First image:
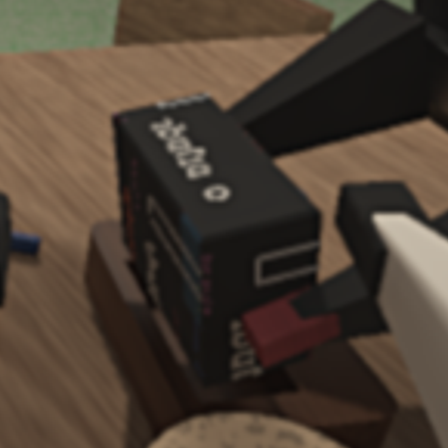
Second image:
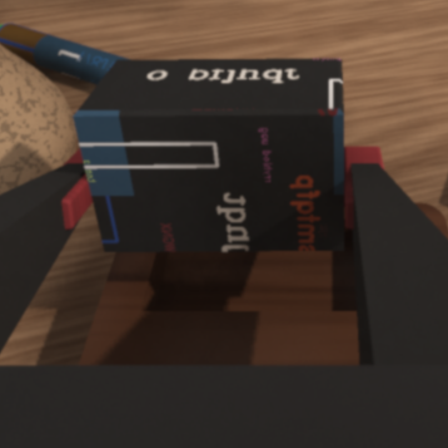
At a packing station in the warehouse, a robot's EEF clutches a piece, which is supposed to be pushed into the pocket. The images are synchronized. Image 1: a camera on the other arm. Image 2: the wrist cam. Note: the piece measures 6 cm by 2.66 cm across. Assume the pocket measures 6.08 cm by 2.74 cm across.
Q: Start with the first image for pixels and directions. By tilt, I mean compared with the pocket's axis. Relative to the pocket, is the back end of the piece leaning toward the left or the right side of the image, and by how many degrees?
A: Toward the left side, 11 degrees

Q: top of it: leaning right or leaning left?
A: left

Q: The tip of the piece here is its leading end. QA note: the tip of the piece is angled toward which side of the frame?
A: Right

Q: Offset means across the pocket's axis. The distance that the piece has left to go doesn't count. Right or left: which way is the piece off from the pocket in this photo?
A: It's off to the left.

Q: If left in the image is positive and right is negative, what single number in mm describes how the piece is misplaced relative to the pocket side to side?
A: +0.7 mm

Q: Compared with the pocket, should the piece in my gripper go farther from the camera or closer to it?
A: It should go farther from the camera.

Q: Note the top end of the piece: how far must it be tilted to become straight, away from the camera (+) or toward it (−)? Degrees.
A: 7°

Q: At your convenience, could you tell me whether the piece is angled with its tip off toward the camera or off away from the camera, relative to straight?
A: Away

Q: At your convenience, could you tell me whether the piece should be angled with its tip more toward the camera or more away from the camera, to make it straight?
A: Toward
